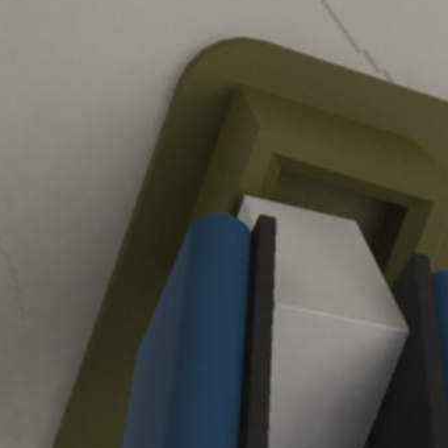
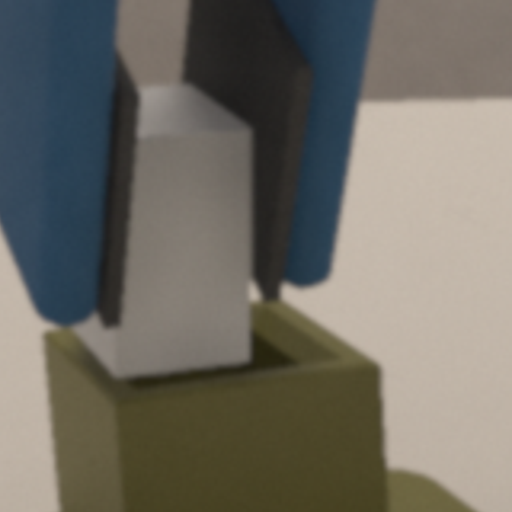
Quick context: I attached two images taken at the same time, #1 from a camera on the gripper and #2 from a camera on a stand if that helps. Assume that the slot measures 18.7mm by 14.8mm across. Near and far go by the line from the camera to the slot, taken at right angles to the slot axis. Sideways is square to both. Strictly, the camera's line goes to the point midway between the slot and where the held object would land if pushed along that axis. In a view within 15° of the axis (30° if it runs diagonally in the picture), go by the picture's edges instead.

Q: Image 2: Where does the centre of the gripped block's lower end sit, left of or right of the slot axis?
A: left
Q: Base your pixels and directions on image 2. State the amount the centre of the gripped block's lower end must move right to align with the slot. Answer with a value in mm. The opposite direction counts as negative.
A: 4.3
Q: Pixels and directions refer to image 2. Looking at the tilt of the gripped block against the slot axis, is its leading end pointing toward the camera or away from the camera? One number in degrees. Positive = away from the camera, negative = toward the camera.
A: 5
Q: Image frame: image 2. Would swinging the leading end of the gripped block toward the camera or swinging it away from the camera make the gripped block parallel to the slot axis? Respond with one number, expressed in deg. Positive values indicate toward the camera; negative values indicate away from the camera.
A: 5
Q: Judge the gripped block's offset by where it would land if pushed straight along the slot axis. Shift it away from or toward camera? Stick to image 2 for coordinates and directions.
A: Away
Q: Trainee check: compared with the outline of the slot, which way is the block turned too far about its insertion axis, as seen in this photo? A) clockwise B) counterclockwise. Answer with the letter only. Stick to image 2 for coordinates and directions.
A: B
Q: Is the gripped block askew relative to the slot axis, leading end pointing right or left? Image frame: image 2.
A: left
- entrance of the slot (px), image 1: (318, 275)
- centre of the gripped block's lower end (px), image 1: (276, 276)
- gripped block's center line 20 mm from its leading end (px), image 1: (311, 396)
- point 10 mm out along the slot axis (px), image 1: (338, 317)
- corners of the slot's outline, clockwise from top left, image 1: (283, 173), (413, 213), (352, 372), (223, 338)
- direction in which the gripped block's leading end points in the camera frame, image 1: [-0.15, -0.29, 0.95]
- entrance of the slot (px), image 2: (203, 344)
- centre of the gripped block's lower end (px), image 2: (154, 341)
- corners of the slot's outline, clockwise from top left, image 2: (97, 333), (251, 311), (316, 357), (150, 381)
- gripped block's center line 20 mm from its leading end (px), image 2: (152, 116)
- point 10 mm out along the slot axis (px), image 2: (195, 233)
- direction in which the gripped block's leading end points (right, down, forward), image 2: [0.01, 0.92, 0.40]
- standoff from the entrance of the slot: 1.2 mm
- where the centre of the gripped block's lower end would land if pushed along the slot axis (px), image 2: (155, 354)
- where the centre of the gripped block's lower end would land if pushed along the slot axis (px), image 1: (275, 271)
